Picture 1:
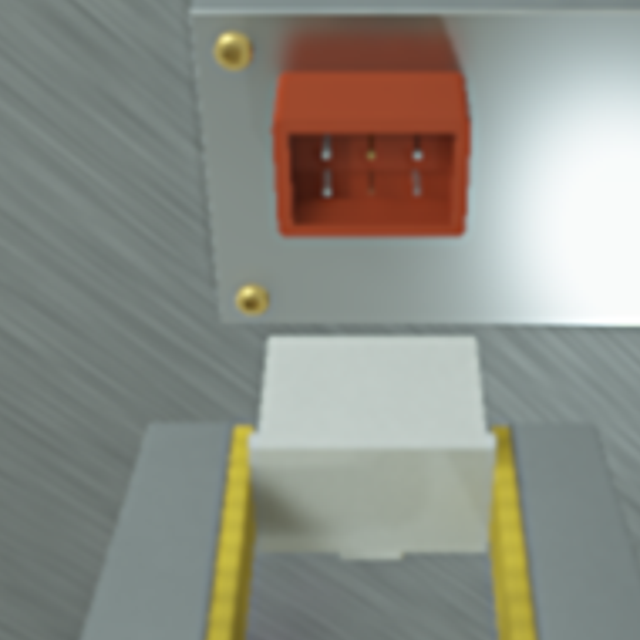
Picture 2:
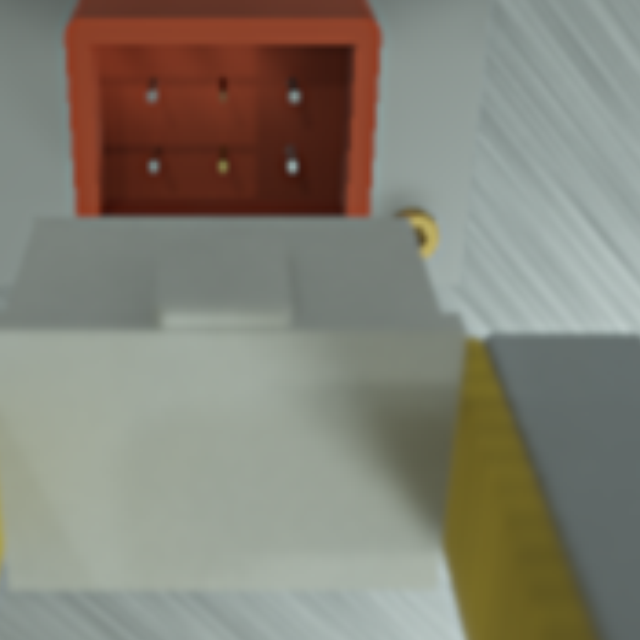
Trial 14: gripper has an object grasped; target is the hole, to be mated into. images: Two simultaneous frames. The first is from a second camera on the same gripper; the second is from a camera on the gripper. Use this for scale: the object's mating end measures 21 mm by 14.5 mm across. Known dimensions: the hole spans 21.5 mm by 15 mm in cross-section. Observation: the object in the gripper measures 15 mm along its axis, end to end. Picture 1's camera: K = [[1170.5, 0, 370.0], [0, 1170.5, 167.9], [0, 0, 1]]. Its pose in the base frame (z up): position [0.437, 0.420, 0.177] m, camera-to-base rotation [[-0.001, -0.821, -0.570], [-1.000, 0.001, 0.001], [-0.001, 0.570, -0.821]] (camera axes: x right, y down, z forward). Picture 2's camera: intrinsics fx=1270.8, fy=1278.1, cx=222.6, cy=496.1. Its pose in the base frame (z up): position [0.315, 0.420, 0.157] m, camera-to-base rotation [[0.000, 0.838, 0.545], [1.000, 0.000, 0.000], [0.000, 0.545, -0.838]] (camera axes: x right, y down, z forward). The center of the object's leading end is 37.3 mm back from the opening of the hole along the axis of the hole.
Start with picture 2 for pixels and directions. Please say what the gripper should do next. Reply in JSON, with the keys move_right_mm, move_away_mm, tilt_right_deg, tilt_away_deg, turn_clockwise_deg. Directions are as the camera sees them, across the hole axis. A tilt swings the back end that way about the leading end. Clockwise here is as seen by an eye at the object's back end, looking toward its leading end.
{"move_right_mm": 0.0, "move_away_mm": 0.0, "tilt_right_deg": 0, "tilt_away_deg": 0, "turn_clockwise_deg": 0}

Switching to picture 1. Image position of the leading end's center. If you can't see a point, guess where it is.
(372, 385)

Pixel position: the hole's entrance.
(372, 180)

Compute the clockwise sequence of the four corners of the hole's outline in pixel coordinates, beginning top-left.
(287, 132), (456, 132), (451, 225), (292, 225)

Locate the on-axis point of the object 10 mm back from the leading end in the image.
(372, 458)

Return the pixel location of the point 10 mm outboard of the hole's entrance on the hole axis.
(372, 227)

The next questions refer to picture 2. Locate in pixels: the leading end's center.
(223, 332)

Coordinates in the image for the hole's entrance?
(223, 137)

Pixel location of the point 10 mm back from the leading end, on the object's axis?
(223, 415)

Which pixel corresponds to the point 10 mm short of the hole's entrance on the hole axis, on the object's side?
(223, 177)

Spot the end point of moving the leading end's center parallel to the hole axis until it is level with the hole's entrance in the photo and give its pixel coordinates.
(223, 137)

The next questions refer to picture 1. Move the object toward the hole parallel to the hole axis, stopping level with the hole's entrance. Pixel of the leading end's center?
(372, 180)

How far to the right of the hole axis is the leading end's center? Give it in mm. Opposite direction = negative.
0.0
